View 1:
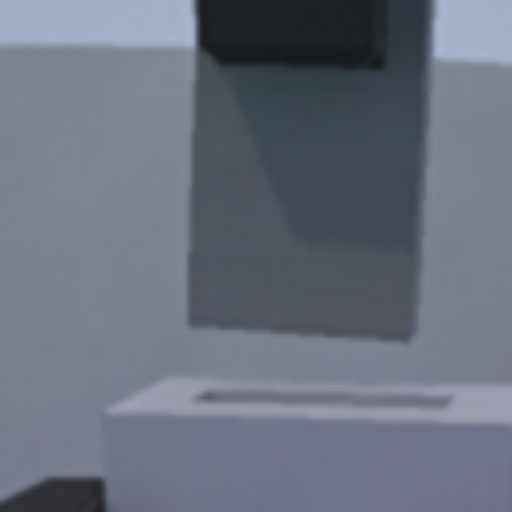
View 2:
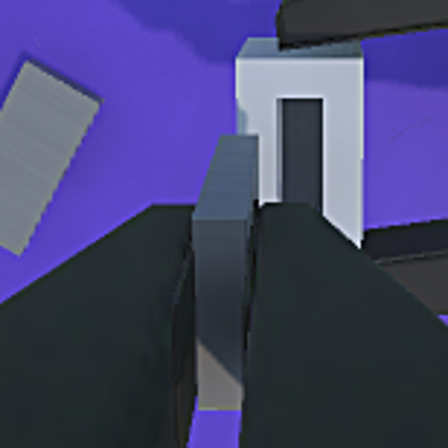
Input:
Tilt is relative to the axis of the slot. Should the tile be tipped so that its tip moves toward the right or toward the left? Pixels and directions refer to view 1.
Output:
Its tip should move toward the right.

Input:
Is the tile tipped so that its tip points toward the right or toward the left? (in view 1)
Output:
Its tip points toward the left.

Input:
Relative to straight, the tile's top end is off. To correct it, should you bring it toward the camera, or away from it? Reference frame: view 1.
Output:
away

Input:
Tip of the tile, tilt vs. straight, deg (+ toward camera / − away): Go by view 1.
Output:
-3°

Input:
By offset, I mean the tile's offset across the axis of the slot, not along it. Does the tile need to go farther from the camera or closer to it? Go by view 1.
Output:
Closer to the camera, by 10.0 mm.

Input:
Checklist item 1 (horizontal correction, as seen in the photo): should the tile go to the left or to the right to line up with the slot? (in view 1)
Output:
Right
